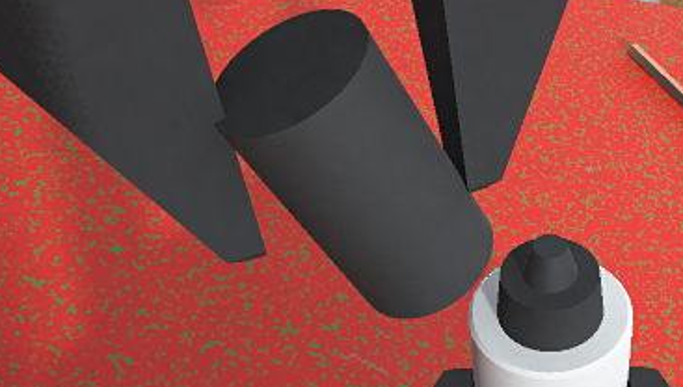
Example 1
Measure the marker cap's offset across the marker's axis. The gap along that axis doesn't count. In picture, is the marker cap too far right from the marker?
No
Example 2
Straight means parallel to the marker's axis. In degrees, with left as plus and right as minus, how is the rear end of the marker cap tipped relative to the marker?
+20°
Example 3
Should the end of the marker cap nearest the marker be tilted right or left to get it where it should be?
left
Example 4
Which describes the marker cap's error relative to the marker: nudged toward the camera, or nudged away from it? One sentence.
It's nudged toward the camera.
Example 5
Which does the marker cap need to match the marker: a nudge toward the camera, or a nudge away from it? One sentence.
It needs a nudge away from the camera.
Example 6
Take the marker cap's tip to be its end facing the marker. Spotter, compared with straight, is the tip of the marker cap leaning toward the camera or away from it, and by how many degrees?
Away from the camera, 4°
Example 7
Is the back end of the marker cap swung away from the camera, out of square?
No
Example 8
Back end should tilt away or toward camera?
away
